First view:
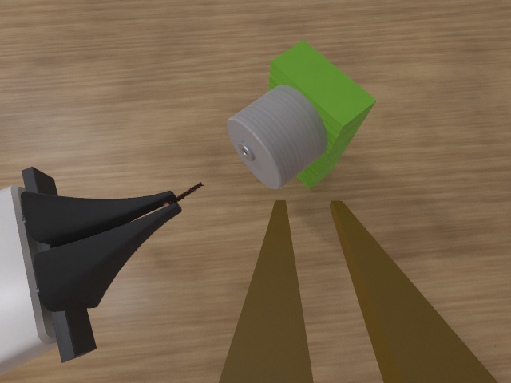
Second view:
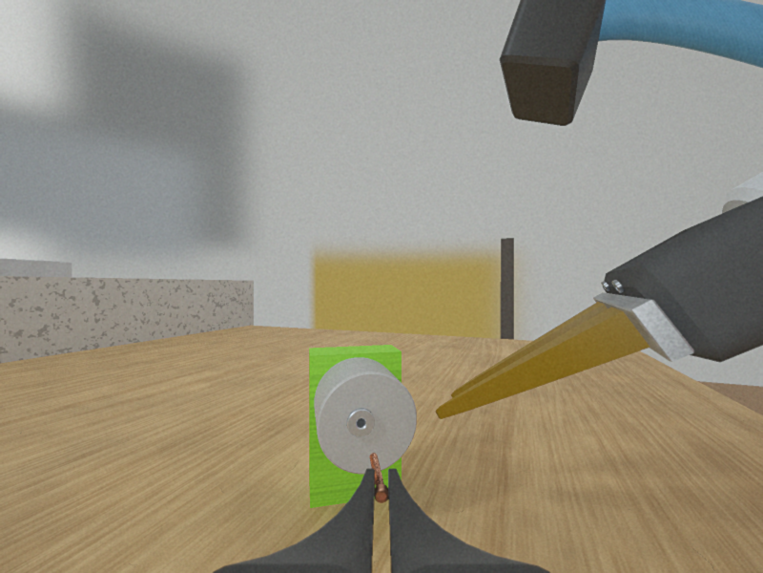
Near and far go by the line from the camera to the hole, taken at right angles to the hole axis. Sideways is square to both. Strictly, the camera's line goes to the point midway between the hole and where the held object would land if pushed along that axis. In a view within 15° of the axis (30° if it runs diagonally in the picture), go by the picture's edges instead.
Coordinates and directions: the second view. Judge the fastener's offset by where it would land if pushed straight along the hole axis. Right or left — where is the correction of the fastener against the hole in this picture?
Right

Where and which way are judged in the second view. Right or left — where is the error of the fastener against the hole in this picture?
Left

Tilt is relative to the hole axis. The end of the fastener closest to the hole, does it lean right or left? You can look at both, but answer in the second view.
It leans right.

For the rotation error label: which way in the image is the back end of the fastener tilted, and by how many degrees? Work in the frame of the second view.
Left, 6°

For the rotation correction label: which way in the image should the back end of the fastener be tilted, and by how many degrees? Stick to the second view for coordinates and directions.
Right, 6°
